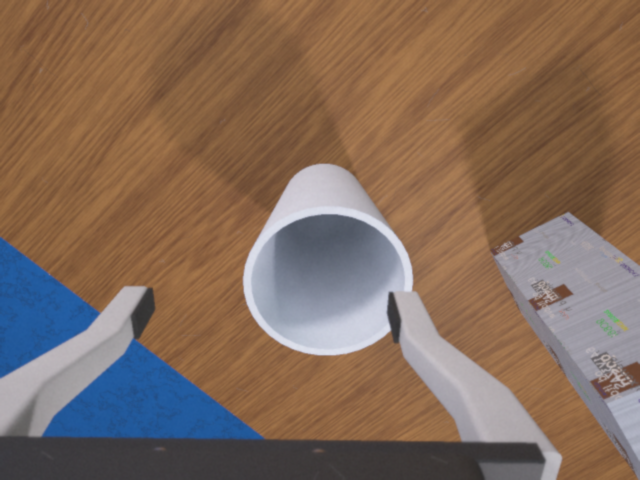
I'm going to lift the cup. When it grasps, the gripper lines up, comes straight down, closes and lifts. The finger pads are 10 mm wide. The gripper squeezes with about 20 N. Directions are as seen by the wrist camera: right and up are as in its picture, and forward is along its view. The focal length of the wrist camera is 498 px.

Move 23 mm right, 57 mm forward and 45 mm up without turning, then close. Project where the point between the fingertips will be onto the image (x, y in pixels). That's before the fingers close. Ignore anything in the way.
(328, 194)

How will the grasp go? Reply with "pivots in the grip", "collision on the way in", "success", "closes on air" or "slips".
slips
